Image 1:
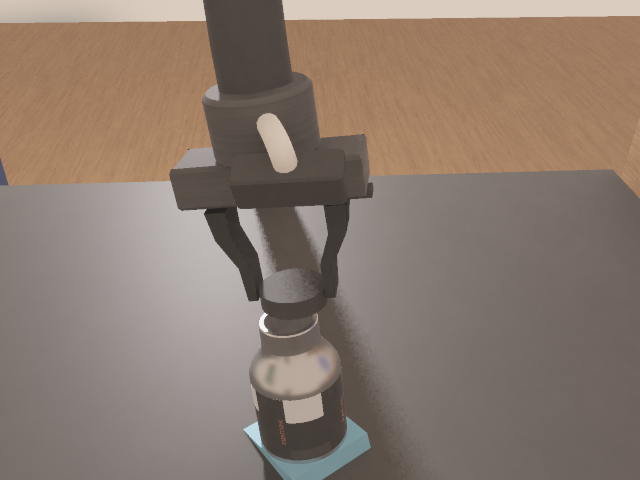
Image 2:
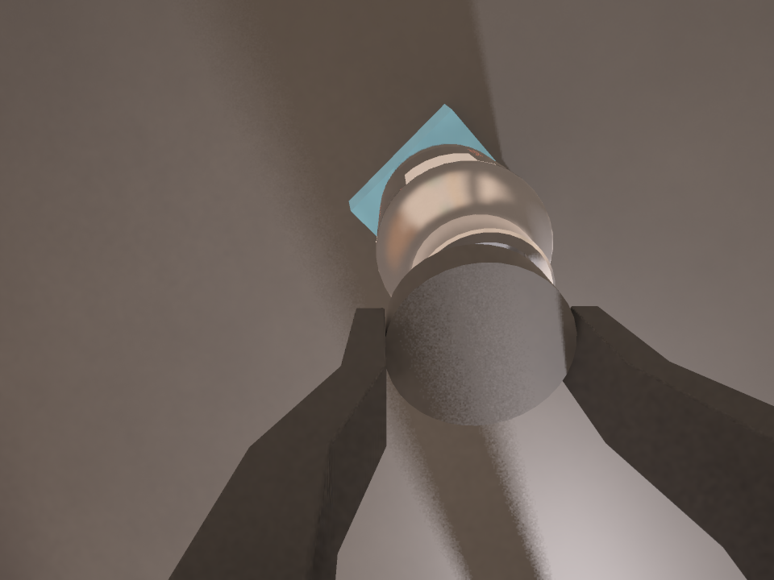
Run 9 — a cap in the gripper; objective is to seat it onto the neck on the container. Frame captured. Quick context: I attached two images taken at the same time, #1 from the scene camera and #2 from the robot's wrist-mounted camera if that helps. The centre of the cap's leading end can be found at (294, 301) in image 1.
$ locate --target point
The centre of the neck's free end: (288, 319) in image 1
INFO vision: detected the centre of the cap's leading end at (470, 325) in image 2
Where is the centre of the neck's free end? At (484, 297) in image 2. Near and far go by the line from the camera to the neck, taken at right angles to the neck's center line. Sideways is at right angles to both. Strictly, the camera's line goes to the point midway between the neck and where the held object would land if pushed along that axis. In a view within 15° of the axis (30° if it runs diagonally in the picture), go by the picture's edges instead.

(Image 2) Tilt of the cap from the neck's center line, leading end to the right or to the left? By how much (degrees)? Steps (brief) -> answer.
Leading end at (470, 325)
10 mm back along its center line: (476, 342)
If it were straight, that would be at (476, 342)
The difference has a component of 0.0 px to the left
At about 3.68 px/mm, that's 0.0 / 3.68 = 0.0 mm
Its back end leans asin(0.0 / 10) = 0° that way
Answer: 0°
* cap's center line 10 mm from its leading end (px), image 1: (293, 290)
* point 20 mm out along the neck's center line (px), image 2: (497, 328)
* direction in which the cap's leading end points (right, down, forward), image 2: [0.01, -0.42, 0.91]
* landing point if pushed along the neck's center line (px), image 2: (462, 303)
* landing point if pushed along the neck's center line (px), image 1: (297, 317)
